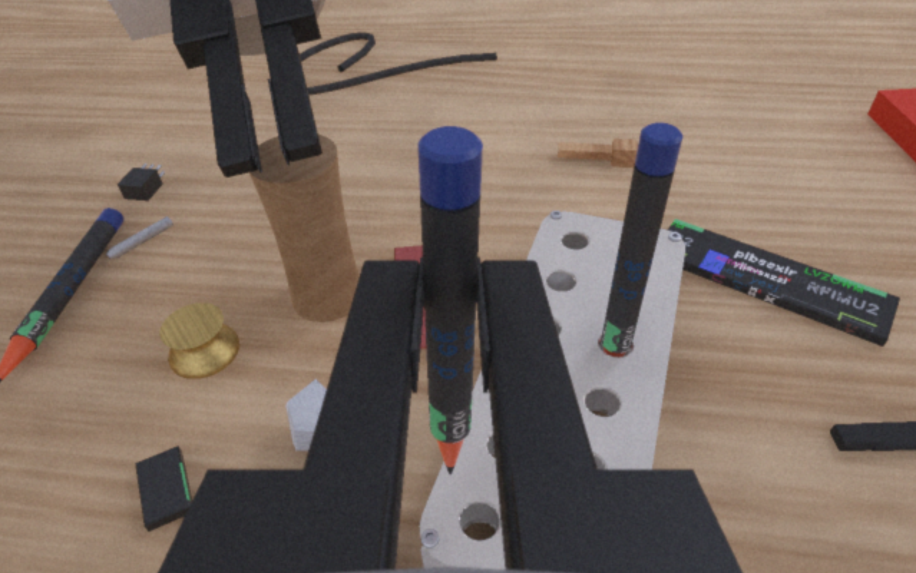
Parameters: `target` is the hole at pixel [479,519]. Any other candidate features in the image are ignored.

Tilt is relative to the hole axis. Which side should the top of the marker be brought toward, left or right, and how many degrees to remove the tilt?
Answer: Left, 3°
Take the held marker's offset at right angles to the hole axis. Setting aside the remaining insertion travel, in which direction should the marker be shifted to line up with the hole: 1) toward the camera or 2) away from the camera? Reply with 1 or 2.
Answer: 1
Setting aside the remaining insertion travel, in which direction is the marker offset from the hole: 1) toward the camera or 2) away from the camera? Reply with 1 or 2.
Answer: 2
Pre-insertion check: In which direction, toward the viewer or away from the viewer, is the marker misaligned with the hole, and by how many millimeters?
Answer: Away from the viewer, 10.9 mm
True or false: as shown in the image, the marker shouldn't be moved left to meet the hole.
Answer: True
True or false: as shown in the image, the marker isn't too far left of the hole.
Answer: False
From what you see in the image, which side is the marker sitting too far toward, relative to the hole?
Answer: The left
